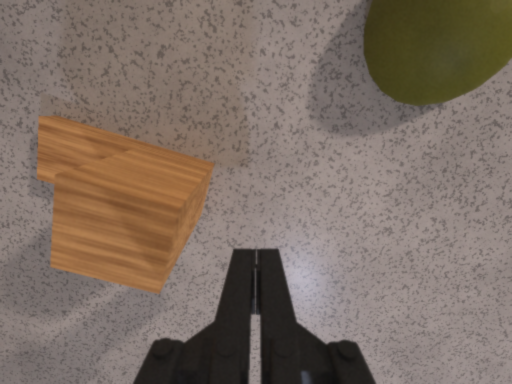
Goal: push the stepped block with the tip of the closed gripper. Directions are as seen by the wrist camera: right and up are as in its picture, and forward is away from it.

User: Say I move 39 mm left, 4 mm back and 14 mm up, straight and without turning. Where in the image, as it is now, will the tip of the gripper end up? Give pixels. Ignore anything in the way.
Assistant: (162, 240)

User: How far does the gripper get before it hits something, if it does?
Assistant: About 19 mm

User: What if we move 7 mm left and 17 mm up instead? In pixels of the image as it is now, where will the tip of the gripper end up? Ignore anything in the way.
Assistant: (239, 232)

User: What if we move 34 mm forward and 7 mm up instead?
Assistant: (255, 238)

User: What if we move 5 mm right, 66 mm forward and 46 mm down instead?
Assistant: (262, 305)

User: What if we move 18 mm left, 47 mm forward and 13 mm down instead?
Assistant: (227, 266)
